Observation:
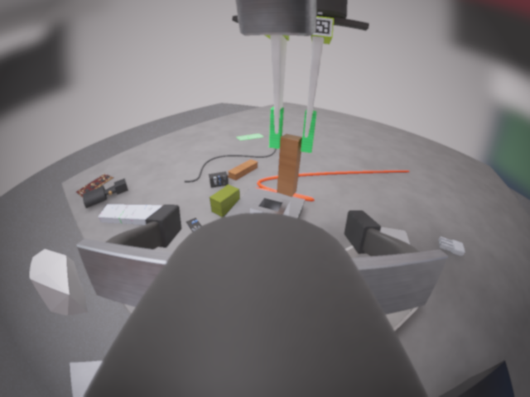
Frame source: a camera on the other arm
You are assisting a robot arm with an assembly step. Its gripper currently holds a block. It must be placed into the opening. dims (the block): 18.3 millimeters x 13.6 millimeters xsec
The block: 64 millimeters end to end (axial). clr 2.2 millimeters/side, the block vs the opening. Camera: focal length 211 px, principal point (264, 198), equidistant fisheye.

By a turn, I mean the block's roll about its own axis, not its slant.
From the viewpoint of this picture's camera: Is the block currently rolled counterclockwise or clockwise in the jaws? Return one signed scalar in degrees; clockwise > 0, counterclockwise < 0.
14.6
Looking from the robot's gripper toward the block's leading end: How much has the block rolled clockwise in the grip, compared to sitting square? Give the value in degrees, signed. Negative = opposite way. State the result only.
14.6
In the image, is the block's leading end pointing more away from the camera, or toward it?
Away
